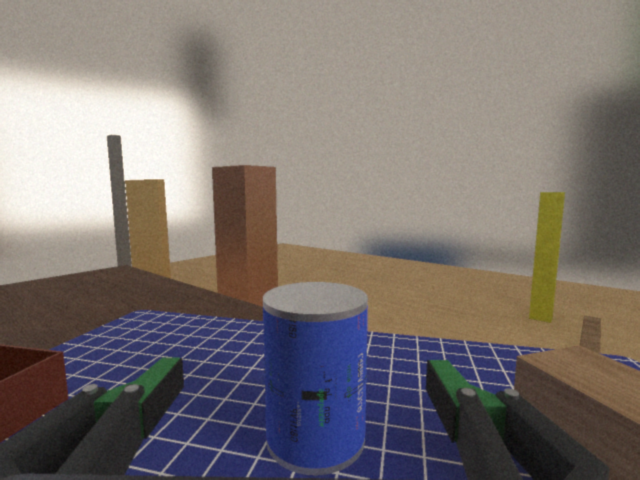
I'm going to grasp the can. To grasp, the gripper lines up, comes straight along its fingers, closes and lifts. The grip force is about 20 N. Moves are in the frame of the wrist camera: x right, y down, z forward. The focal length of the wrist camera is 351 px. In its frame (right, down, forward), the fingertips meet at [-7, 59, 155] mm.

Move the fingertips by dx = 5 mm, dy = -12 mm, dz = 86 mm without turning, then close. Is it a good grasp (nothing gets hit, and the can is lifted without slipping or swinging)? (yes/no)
yes
